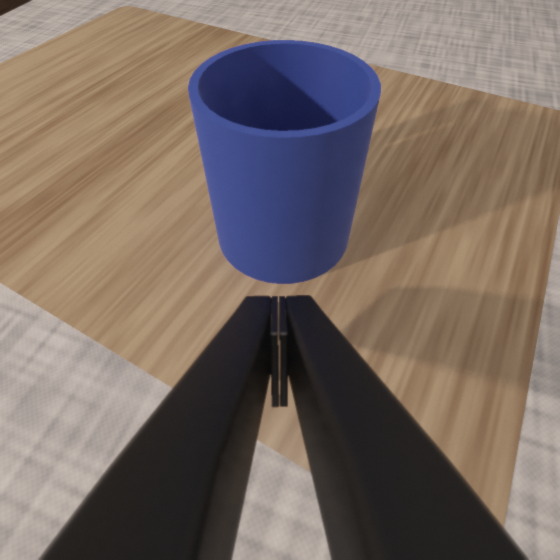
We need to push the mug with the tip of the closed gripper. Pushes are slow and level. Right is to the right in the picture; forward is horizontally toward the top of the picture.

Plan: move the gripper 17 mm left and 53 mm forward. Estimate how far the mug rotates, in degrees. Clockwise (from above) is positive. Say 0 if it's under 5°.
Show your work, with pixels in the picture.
The push goes from (278, 324) to (241, 219).
In the picture, it goes mostly up.
The center of mass is at (286, 171). Projected to the push's height, it's at (286, 183).
The push's line passes left of the center of mass.
Pushing up, left of the center of mass, turns it clockwise.
Answer: 13

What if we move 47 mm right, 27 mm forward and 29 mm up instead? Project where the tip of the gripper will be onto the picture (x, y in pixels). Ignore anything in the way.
(417, 214)

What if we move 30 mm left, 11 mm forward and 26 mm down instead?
(210, 331)

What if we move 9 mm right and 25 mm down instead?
(301, 353)
